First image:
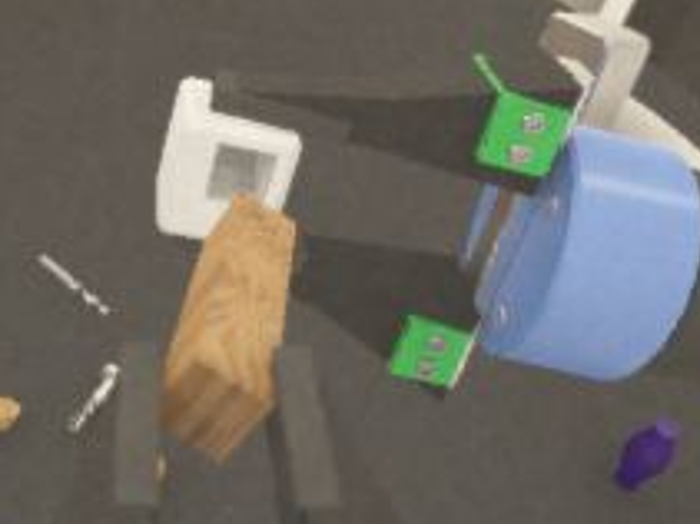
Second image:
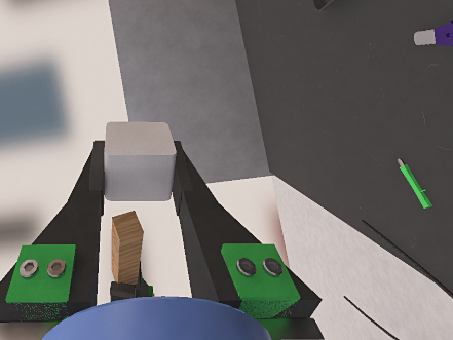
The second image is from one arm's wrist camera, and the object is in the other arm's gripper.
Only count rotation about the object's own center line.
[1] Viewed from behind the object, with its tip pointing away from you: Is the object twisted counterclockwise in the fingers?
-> no
